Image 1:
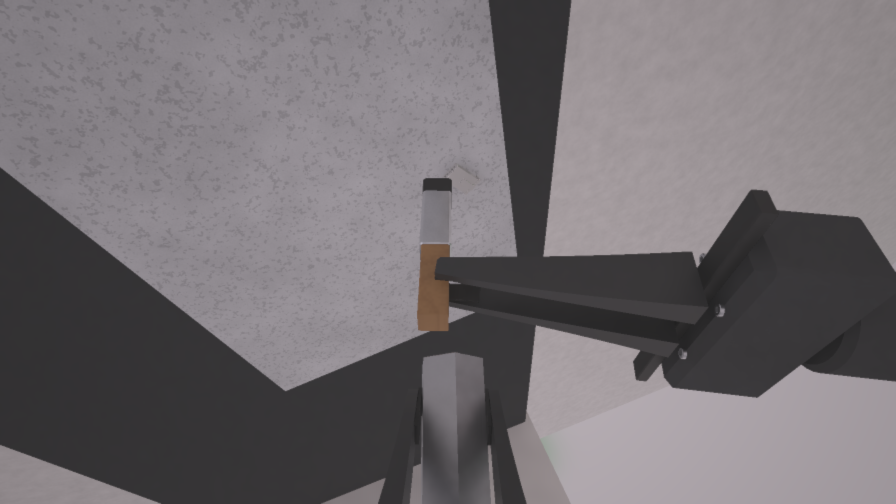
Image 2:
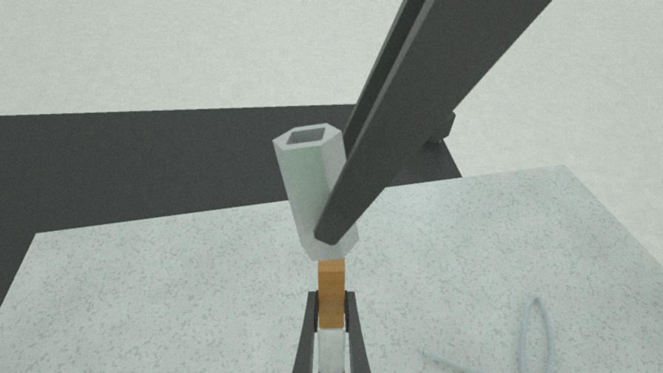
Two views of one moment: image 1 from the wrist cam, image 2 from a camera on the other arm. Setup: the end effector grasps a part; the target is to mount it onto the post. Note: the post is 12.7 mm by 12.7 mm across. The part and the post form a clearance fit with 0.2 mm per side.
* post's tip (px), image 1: (433, 322)
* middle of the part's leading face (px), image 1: (451, 362)
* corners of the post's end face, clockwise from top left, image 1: (416, 314), (448, 314), (448, 331), (418, 330)
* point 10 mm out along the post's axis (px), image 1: (432, 344)
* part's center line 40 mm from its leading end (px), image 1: (454, 478)
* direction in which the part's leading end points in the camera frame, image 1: [-0.02, -0.86, 0.51]
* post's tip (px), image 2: (331, 262)
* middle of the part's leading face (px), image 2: (329, 242)
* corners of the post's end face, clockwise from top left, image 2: (318, 253), (344, 253), (345, 271), (317, 271)
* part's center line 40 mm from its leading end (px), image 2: (311, 158)
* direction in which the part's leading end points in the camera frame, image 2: [0.17, 0.86, 0.48]
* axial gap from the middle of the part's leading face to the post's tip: 17.1 mm
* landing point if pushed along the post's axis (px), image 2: (329, 273)
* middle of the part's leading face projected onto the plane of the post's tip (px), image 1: (451, 323)
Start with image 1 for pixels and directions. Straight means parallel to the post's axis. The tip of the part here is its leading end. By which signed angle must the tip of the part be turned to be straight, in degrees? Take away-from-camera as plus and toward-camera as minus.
+10°
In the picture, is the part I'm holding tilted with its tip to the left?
Yes
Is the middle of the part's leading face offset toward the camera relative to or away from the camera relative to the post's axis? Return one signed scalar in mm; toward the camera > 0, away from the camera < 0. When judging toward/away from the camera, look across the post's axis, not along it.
-0.6
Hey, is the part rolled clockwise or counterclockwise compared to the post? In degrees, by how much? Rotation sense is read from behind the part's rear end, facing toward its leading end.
clockwise, 5°
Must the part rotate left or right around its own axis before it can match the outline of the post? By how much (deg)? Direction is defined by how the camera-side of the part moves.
left, 5°
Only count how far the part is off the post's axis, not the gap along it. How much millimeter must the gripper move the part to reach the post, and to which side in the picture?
7.7 mm to the left
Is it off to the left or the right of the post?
right
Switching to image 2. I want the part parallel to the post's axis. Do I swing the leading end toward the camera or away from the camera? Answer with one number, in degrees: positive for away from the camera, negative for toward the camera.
-1
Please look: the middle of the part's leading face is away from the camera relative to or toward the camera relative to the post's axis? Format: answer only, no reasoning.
toward
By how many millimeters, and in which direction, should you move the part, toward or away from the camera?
7.7 mm away from the camera
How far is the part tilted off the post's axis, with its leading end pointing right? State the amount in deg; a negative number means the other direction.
10
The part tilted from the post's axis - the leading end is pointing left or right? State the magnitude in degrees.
right, 10°
